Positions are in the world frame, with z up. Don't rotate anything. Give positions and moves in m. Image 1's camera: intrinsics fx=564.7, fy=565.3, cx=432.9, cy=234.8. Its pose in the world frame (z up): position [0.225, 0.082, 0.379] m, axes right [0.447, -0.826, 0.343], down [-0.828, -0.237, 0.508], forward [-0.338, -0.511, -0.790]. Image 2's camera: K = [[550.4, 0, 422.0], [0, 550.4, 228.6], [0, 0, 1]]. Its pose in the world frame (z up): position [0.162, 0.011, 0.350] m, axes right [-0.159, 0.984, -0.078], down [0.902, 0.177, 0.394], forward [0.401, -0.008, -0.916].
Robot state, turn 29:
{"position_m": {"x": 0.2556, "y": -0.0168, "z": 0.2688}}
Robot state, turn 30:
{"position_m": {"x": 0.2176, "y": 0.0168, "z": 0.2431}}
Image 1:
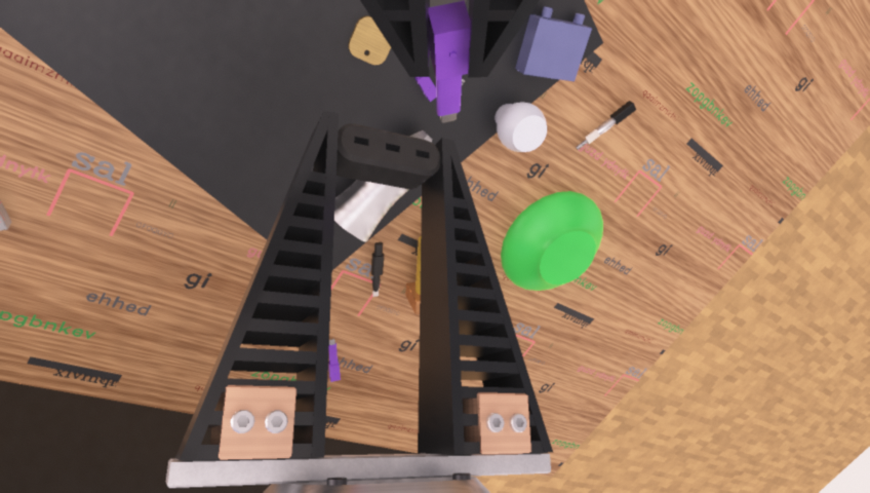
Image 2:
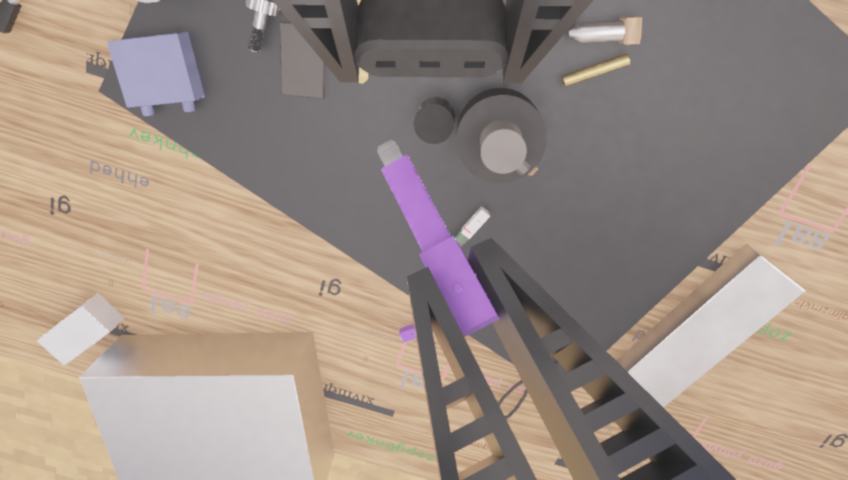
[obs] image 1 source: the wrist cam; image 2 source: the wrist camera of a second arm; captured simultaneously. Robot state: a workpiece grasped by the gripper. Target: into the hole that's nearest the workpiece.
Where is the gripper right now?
{"x": 0.2176, "y": 0.0168, "z": 0.2431}

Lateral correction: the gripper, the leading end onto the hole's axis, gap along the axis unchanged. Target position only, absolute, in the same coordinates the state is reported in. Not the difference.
{"x": 0.2155, "y": 0.0160, "z": 0.2453}

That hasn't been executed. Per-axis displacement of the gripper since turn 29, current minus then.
{"x": -0.0380, "y": 0.0336, "z": -0.0257}
